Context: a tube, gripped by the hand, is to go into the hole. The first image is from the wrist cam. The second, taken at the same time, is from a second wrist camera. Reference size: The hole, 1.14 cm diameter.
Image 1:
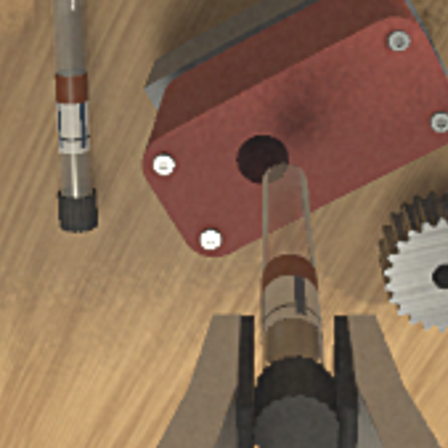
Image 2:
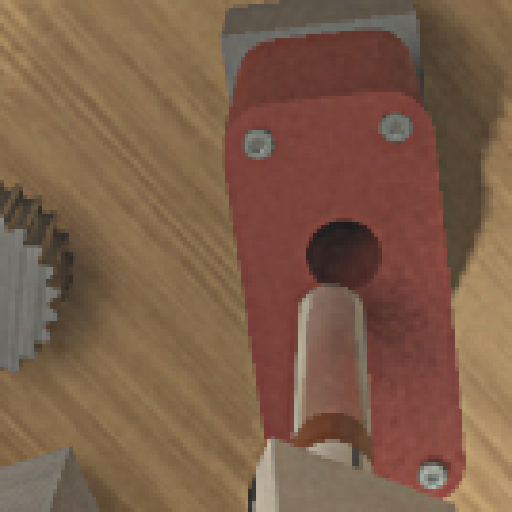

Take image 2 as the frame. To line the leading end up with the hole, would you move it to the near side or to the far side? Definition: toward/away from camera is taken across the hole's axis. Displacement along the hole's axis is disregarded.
near side

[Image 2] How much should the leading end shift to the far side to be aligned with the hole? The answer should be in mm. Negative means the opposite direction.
-3.9

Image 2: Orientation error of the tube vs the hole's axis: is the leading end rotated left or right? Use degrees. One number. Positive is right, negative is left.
1

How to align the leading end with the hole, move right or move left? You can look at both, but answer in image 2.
right

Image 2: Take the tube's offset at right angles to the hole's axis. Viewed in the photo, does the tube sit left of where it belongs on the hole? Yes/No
Yes

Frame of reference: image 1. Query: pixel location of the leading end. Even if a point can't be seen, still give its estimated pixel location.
(284, 183)

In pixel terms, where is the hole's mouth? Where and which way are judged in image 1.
(262, 159)

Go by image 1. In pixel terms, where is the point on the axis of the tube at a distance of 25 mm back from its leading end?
(287, 230)

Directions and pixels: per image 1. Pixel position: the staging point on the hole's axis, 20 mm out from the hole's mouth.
(262, 191)

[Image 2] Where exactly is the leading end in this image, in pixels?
(331, 312)

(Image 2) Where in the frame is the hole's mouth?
(344, 255)

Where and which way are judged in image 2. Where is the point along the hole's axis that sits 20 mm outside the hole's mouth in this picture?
(347, 300)

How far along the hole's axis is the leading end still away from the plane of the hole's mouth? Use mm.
13.8 mm

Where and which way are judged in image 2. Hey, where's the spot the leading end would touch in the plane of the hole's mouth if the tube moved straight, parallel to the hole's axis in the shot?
(330, 281)

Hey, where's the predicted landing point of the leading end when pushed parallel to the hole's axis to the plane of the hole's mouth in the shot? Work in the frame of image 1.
(283, 161)
